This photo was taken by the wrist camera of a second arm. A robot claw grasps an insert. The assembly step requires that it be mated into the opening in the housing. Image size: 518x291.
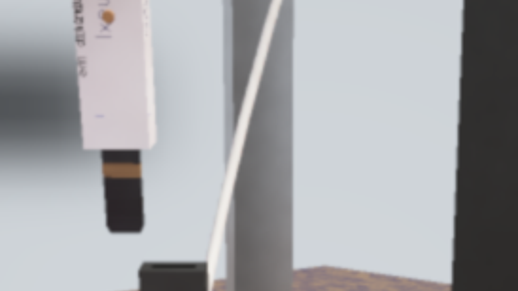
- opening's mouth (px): [173, 266]
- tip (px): [126, 232]
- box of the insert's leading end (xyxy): [110, 231, 141, 233]
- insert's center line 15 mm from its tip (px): [118, 109]
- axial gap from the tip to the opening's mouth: 2.1 mm
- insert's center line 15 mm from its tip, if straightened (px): [118, 109]
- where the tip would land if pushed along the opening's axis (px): [127, 248]
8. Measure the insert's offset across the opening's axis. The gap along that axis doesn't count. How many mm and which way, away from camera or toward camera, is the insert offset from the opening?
8.9 mm away from the camera.
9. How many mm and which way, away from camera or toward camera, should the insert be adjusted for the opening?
8.9 mm toward the camera.
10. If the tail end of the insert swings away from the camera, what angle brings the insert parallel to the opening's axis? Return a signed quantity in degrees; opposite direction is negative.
0
